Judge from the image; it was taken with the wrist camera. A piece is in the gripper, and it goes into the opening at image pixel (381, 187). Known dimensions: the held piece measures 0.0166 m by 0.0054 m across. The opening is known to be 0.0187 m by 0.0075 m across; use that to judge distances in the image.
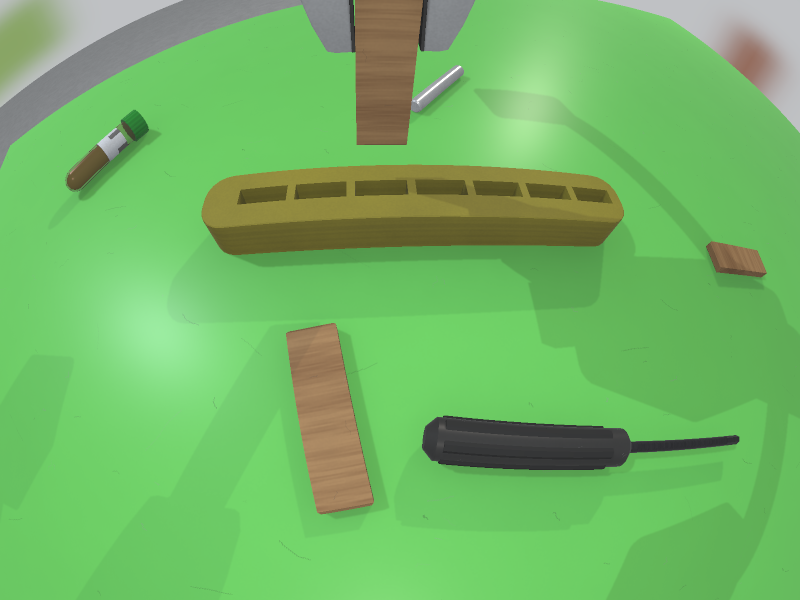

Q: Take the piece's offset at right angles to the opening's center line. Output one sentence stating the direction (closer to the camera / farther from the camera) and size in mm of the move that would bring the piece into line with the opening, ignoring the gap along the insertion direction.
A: Move it 8 mm closer to the camera.
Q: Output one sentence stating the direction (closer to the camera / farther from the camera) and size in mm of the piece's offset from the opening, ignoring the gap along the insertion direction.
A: The piece is 8 mm farther from the camera.
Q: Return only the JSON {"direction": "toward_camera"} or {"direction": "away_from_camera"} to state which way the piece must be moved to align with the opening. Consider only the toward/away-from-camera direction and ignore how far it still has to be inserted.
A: {"direction": "toward_camera"}
